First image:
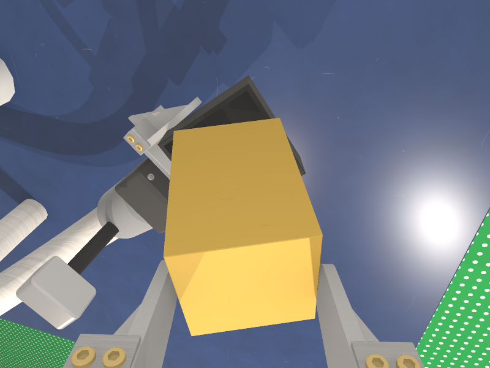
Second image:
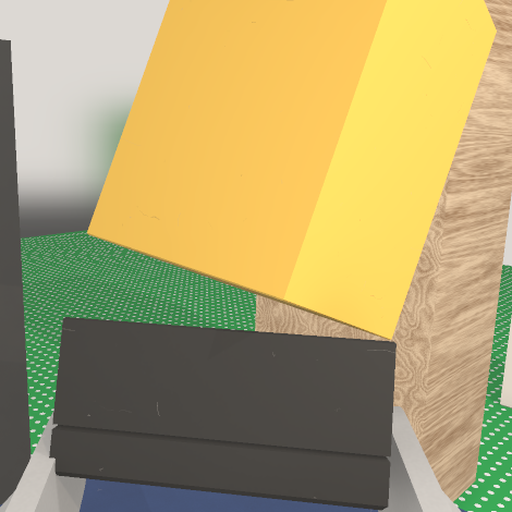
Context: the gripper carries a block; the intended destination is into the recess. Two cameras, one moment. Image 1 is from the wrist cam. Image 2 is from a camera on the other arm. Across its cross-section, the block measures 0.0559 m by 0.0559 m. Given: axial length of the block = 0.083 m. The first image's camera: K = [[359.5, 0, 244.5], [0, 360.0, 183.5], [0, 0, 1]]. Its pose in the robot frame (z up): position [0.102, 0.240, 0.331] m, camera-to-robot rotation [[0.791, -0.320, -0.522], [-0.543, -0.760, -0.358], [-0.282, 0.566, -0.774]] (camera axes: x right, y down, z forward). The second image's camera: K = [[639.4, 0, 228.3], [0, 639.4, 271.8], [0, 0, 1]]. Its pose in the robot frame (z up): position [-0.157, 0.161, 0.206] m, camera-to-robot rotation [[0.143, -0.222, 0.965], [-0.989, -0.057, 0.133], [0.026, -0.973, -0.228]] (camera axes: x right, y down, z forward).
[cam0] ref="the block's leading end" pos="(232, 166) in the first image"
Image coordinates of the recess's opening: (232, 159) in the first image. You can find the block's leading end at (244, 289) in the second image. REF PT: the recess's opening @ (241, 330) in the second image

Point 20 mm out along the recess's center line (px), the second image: (247, 248)
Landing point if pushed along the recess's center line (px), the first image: (233, 159)
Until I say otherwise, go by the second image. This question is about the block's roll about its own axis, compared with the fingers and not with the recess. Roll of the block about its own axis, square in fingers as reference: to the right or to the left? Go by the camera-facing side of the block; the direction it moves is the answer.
Right
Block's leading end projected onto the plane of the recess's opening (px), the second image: (241, 330)
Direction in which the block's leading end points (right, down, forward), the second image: [-0.33, 0.94, -0.03]
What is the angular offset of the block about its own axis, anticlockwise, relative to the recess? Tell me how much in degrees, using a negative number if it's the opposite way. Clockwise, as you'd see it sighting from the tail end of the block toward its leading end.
-28
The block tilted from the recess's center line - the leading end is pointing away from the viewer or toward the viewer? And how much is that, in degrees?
Away, 3°
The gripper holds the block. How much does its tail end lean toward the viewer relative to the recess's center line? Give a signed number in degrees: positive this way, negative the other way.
3
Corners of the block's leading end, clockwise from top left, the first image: (173, 130), (279, 117), (281, 196), (192, 207)
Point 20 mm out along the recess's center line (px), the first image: (231, 173)
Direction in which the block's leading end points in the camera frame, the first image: [-0.11, -0.64, 0.76]
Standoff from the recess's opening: 10.0 mm
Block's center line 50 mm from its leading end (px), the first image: (240, 230)
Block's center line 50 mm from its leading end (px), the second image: (312, 95)
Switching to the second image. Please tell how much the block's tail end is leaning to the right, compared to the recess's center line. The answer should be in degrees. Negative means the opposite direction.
15
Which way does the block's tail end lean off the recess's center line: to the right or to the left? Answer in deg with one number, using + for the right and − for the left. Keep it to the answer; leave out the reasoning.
15
